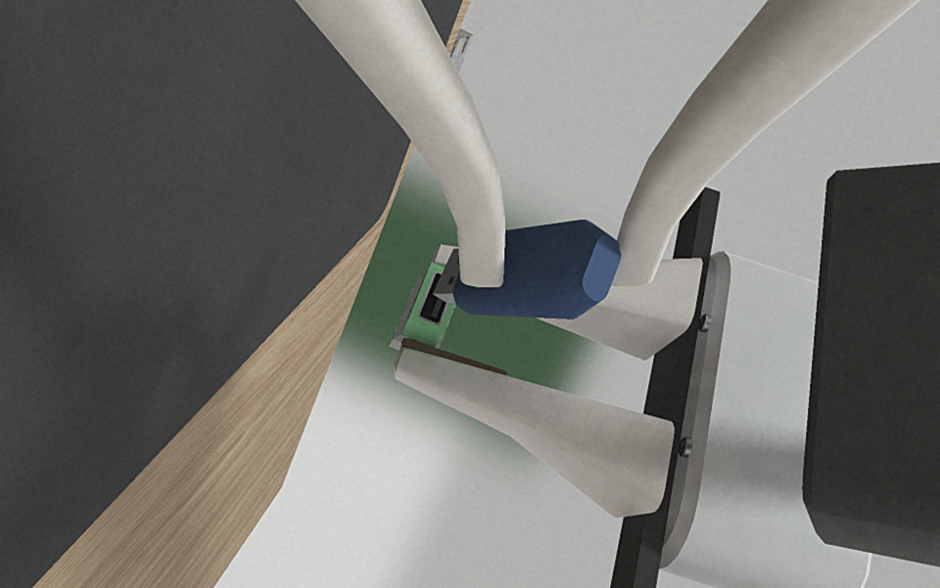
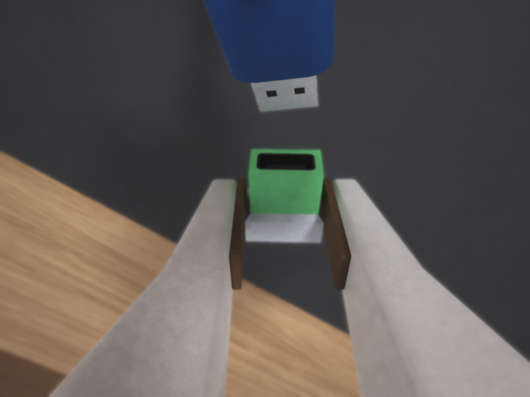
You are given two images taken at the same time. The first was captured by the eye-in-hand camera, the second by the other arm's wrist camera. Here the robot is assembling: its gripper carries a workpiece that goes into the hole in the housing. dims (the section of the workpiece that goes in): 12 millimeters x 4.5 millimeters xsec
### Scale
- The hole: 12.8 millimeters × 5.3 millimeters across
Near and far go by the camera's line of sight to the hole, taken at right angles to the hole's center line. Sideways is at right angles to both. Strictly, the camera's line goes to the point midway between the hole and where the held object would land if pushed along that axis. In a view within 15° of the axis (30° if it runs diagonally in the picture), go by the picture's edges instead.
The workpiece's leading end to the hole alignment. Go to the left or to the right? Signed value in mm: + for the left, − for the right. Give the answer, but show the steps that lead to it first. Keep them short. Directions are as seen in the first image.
Tip at (450, 275), hole at (437, 297)
Gap along the axis ≈ 15.8 mm
Pushed straight in, it lands at (437, 297)
Its miss has a component of 0.3 px to the left
Scale that way ≈ 3.95 px/mm
Offset = 0.3 / 3.95 = 0.1 mm
Answer: -0.1

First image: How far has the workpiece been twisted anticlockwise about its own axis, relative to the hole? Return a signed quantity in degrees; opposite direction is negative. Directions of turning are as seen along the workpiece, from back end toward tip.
-1

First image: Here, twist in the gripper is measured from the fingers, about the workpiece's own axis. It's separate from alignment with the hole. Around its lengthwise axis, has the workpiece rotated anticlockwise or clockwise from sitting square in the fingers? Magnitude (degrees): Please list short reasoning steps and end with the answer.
Across its tip, its midline runs from (439, 298) to (460, 252)
Square in the fingers, that would run from (450, 301) to (449, 249)
So it's rolled about 28° clockwise
Answer: Clockwise, 28°

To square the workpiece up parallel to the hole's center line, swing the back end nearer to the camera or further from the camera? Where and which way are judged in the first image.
Further

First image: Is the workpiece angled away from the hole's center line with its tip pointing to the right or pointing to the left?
Left

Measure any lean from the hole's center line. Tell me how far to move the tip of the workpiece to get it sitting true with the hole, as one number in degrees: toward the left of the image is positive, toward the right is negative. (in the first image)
-26°

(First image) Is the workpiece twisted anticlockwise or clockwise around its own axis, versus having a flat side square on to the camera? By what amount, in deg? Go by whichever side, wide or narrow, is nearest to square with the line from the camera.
Clockwise, 31°

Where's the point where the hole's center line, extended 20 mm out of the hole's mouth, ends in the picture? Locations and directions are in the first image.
(454, 269)

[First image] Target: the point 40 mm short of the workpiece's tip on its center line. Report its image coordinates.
(567, 269)

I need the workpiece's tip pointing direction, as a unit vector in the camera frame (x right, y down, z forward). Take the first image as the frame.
[-0.55, 0.00, 0.83]

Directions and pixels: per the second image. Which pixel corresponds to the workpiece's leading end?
(288, 100)

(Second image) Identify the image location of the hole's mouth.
(285, 161)

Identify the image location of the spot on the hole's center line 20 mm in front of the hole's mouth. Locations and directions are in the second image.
(289, 81)

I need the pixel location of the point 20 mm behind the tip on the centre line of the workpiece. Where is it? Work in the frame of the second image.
(274, 21)

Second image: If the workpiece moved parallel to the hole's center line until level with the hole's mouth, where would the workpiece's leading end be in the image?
(286, 161)
